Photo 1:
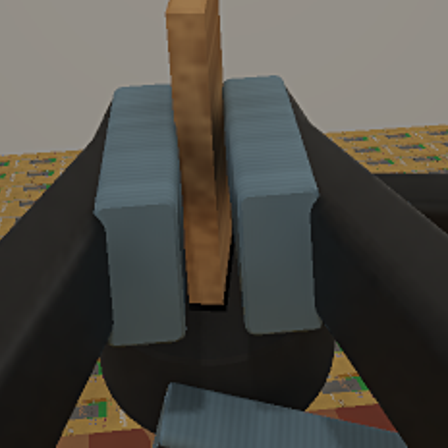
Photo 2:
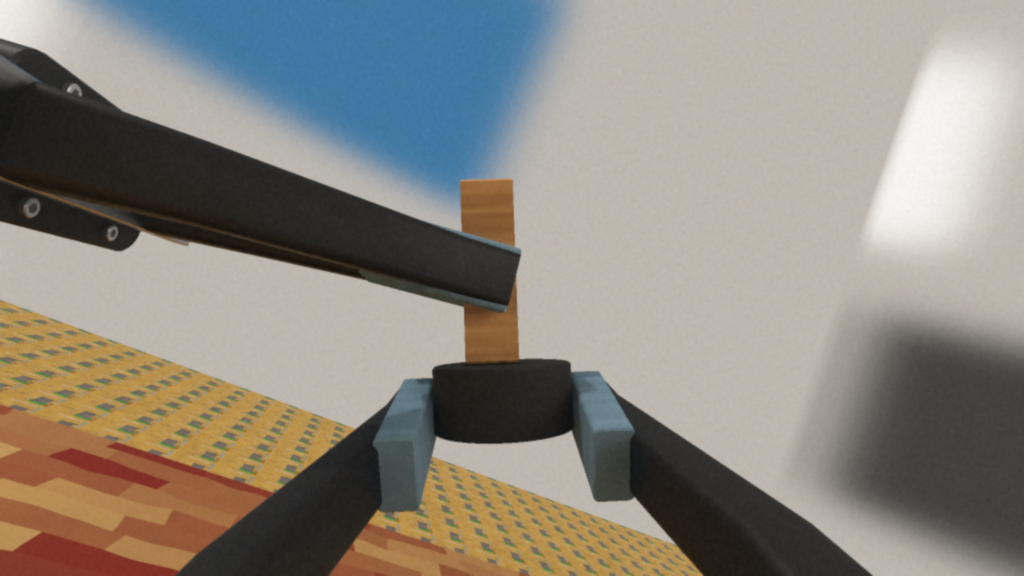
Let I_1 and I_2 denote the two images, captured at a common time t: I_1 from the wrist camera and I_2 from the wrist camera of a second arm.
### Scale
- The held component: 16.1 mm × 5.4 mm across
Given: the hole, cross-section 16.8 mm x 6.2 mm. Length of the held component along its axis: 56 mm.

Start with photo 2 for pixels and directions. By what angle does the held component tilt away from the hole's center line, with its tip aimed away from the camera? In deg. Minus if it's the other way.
0.0
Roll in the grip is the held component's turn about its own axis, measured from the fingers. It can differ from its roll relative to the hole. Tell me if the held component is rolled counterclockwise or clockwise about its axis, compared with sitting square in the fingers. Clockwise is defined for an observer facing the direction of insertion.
Clockwise
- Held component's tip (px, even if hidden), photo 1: (211, 268)
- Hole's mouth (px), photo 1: (213, 270)
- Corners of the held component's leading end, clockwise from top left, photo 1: (204, 235), (228, 236), (219, 304), (194, 303)
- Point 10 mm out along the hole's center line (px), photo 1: (209, 225)
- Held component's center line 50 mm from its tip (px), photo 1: (194, 14)
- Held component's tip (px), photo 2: (492, 362)
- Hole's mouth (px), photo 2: (492, 364)
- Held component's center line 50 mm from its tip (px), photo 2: (487, 199)
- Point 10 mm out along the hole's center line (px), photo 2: (491, 331)
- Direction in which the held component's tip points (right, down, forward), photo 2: [0.04, 1.00, -0.07]
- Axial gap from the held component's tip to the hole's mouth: 1 mm
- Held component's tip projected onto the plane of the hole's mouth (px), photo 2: (492, 364)
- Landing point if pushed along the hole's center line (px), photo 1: (211, 270)
